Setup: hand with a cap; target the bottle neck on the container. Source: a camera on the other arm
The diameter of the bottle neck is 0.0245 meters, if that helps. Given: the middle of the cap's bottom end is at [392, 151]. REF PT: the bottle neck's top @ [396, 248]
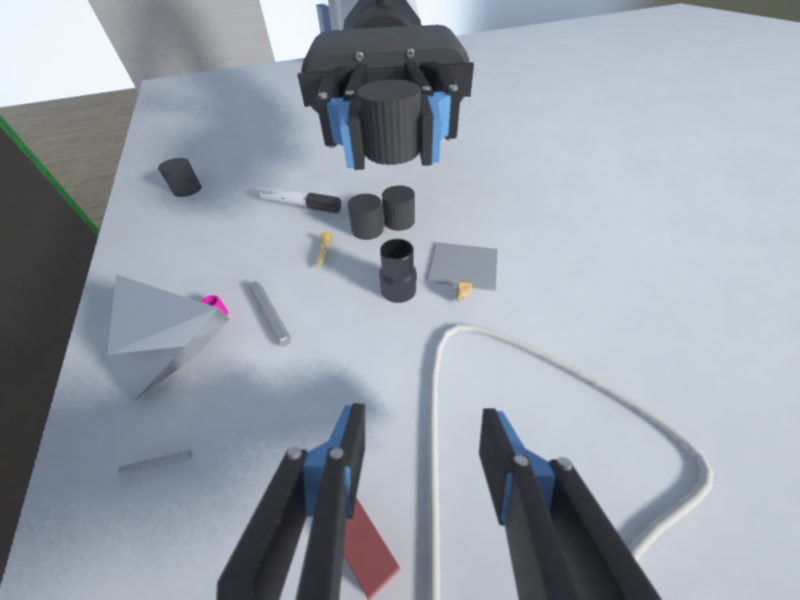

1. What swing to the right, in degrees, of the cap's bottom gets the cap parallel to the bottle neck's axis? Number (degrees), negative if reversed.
0

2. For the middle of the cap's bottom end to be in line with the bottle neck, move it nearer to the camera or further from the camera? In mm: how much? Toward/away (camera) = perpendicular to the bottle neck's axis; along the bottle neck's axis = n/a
further, 1 mm

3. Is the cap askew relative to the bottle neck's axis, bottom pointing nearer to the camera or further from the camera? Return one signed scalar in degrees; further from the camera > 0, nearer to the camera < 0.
0
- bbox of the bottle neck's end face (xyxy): [380, 238, 413, 259]
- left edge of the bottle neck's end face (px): [380, 249]
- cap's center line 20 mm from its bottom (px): [390, 113]
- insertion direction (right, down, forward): [0.03, 0.66, 0.75]
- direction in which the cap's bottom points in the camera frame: [0.04, 0.66, 0.75]
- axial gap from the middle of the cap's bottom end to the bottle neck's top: 71 mm
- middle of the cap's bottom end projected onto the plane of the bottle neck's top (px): [396, 249]
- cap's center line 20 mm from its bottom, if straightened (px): [390, 112]
